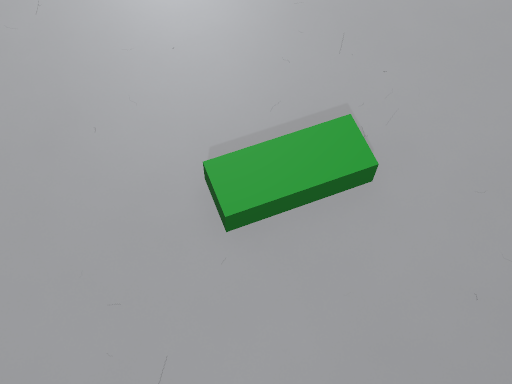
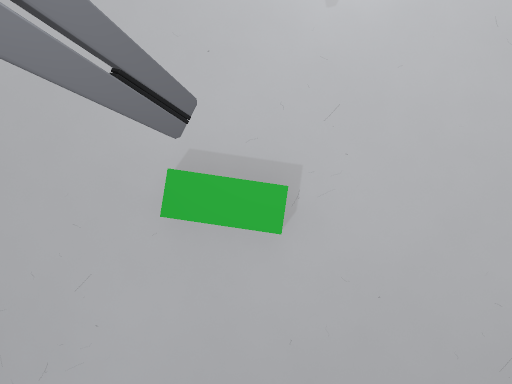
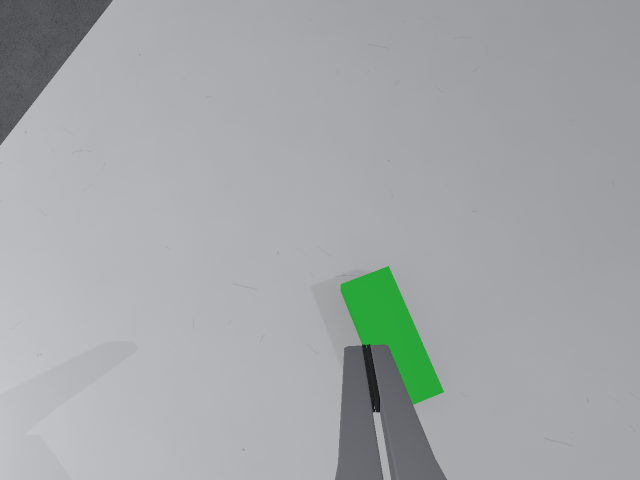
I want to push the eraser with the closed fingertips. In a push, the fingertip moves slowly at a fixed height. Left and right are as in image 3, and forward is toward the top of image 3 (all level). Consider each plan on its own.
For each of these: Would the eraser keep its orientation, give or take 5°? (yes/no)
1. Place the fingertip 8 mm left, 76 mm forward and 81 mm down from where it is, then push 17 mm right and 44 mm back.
yes
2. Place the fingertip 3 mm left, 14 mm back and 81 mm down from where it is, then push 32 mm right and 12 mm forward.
no
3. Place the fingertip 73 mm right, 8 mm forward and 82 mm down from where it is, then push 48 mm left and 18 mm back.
no
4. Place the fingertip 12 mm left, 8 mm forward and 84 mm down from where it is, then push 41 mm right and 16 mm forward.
no
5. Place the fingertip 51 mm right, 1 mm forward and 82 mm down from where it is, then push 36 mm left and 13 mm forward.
no
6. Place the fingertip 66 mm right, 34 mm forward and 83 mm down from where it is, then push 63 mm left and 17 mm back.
no
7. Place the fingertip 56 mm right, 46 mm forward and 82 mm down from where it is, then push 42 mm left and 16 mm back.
no
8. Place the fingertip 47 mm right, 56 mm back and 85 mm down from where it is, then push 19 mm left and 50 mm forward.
yes
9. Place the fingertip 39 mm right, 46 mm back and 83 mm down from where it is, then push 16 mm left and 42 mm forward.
yes
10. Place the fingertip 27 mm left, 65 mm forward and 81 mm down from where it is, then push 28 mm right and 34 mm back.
yes
